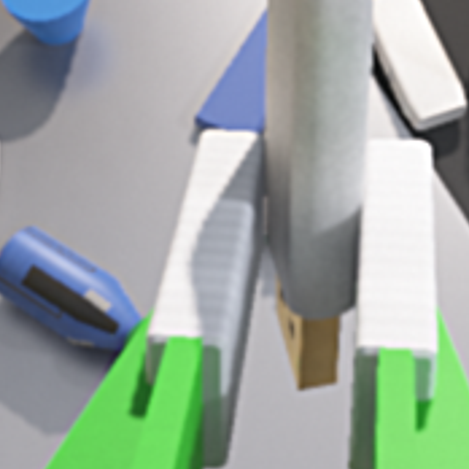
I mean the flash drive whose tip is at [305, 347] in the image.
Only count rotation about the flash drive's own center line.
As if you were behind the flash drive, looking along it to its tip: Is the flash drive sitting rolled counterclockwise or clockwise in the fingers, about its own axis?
Counterclockwise
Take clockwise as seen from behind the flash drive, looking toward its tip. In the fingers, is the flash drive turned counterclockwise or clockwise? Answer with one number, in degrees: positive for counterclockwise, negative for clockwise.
17
